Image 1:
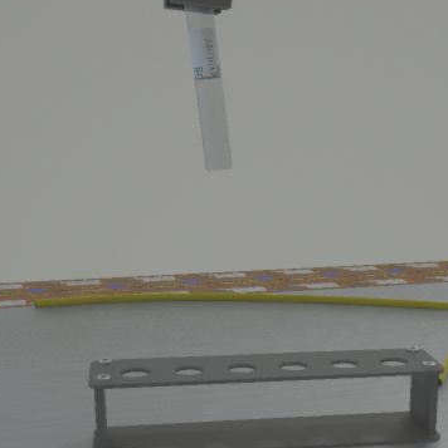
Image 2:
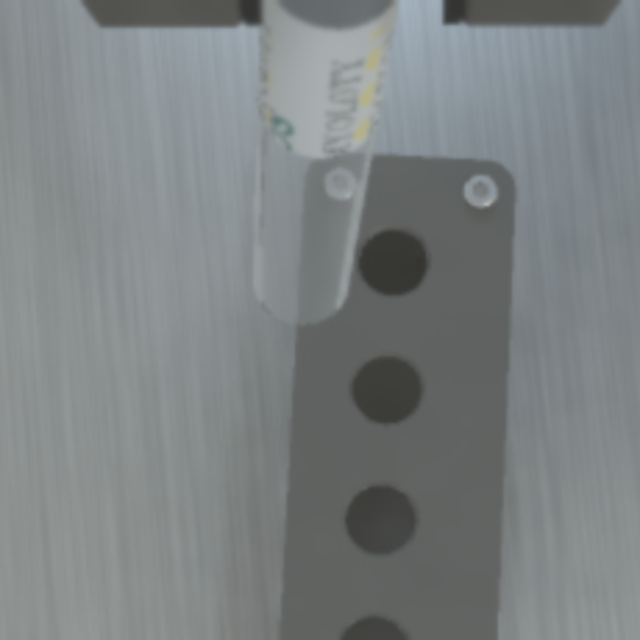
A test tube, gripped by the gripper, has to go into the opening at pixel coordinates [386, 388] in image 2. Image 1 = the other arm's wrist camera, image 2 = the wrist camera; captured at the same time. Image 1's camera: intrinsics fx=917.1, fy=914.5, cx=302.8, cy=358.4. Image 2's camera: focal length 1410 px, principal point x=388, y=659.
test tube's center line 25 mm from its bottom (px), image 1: x=210, y=95
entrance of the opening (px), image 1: x=188, y=370
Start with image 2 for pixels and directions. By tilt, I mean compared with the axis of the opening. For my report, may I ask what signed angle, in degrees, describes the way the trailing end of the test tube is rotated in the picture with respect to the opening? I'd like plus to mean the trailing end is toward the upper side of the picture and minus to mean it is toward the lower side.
+6°
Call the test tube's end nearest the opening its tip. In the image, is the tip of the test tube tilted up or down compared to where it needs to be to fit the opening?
down
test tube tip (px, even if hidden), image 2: x=300, y=285
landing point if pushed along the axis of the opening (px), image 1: x=222, y=375
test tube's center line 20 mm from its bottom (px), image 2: x=311, y=176
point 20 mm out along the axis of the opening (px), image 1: x=187, y=318
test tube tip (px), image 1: x=219, y=169
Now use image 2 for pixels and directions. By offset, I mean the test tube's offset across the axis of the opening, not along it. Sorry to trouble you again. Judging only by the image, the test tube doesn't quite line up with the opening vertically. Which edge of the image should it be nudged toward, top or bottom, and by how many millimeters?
Top, 11 mm
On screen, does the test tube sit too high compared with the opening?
No
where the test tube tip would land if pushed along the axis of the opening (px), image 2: x=322, y=461
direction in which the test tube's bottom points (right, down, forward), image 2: [-0.11, 0.19, 0.98]
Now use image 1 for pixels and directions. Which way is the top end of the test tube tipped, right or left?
It's tipped left.
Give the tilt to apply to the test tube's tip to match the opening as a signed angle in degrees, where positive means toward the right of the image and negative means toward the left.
-7°
